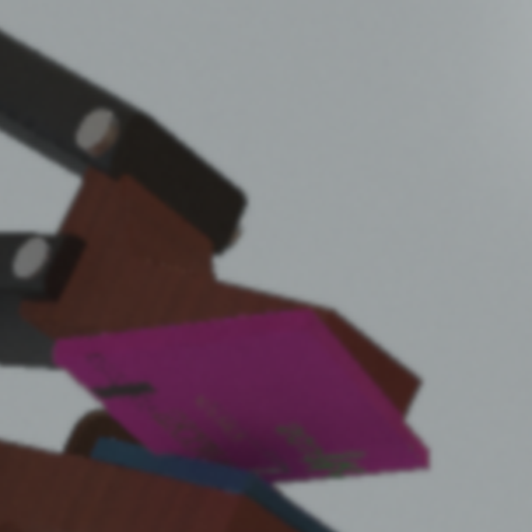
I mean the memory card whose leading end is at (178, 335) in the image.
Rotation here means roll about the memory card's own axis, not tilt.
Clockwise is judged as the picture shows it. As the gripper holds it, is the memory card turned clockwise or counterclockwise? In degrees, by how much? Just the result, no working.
Counterclockwise, 24°

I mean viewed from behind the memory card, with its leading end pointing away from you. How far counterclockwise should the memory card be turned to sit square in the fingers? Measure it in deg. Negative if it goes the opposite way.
24

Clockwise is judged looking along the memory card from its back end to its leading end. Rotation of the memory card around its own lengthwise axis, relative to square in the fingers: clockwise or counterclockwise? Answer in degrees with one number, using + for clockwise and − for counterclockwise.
24
